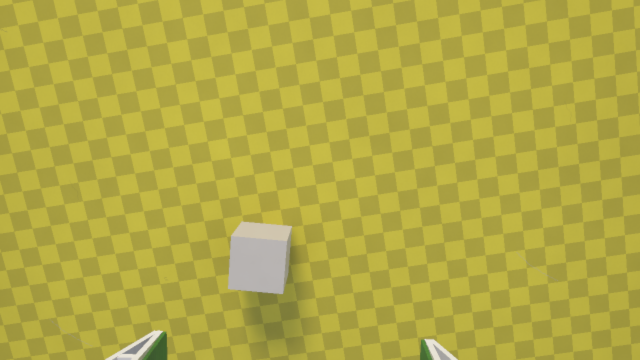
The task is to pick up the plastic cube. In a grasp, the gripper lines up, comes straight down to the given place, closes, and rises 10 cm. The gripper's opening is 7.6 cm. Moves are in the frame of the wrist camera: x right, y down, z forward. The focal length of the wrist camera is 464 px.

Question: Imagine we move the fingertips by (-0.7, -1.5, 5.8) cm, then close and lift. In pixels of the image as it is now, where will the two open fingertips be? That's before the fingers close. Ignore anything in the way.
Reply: (196, 265) and (374, 270)

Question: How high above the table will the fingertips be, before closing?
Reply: 1.3 cm

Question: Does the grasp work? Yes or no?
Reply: Yes

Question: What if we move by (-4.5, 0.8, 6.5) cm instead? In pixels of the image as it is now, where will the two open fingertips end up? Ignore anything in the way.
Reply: (114, 313) and (285, 318)

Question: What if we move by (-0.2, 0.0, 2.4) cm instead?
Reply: (183, 324) and (399, 331)

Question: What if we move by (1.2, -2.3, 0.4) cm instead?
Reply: (210, 272) and (456, 279)
